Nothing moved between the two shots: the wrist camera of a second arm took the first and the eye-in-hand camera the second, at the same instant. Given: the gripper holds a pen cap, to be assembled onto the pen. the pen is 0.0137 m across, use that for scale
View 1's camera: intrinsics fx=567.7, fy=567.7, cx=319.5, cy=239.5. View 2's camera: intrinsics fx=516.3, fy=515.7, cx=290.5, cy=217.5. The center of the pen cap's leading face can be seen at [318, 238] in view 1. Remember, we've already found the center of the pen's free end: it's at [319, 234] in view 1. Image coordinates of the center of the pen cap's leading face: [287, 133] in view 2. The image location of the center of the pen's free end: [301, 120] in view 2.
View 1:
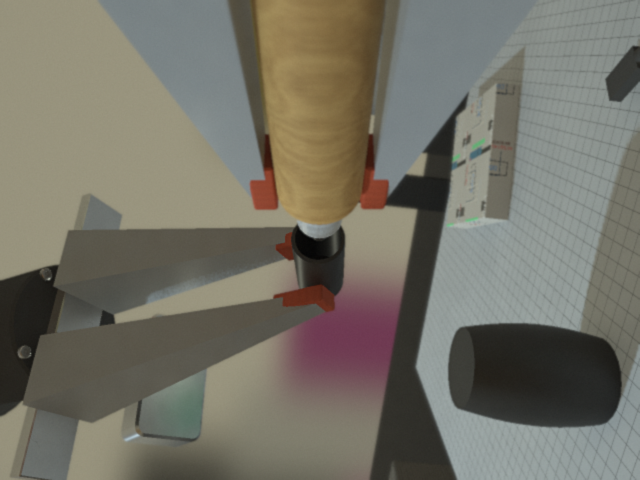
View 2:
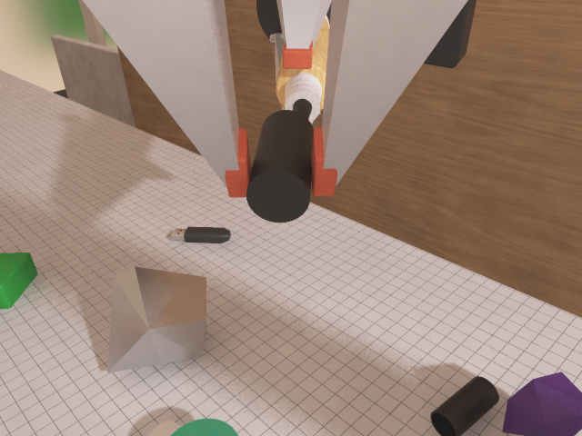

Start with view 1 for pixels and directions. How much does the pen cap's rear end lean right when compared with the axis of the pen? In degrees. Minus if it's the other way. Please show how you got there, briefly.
Leading end at [318, 238]
30 mm back along its center line: [320, 274]
If it were straight, that would be at [318, 275]
The difference has a component of 1.6 px right
At about 2.82 px/mm, that's 1.6 / 2.82 = 0.6 mm
Its rear end leans asin(0.6 / 30) = 1° that way, so its leading end points left
=> 1

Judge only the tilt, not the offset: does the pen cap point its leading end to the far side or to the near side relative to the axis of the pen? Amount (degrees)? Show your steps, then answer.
Leading end at [318, 238]
30 mm back along its center line: [320, 274]
If it were straight, that would be at [318, 275]
The difference has a component of 1.4 px to the far side
At about 2.61 px/mm, that's 1.4 / 2.61 = 0.5 mm
Its rear end leans asin(0.5 / 30) = 1° that way, so its leading end points to the near side
=> Near side, 1°

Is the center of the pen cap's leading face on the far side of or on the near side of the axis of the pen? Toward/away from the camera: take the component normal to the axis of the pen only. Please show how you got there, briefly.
View 1: leading end at [318, 238], pen at [319, 234]
View 2: leading end at [287, 133], pen at [301, 120]
Let g be the gap along the axis, d the offset away from view 1's camera, and s the offset to the right in view 1
s ≈ -0.4 mm
In view 1 it looks 1.1 mm out along the axis: 0.45 g - 0.89 d = 1.1
In view 2 it looks -4.1 mm across the axis (right is positive): -1.0 d + 0.05 s = -4.1
Solving: g = 10.5 mm, d = 4.1 mm
=> Far side

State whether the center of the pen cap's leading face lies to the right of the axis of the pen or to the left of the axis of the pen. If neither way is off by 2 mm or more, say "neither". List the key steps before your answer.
Leading end at [318, 238], pen at [319, 234]
Gap along the axis ≈ 10.5 mm
Pushed straight on, it lands at [318, 222]
Its miss has a component of 1.4 px left
Scale that way ≈ 3.46 px/mm
Offset = 1.4 / 3.46 = 0.4 mm
=> neither

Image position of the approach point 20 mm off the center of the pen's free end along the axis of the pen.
[319, 262]

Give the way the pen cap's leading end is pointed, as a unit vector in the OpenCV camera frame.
[-0.02, -0.42, -0.91]

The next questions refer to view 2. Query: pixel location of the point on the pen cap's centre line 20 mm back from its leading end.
[282, 167]

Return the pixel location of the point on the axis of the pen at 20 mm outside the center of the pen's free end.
[299, 149]

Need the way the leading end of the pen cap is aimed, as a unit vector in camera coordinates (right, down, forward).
[0.07, -0.61, 0.79]

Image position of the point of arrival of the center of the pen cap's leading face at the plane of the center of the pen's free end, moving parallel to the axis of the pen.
[289, 119]

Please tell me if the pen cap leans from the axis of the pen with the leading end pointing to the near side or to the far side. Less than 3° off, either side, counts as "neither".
neither

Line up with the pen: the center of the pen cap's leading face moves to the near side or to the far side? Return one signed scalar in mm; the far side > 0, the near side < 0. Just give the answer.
0.1
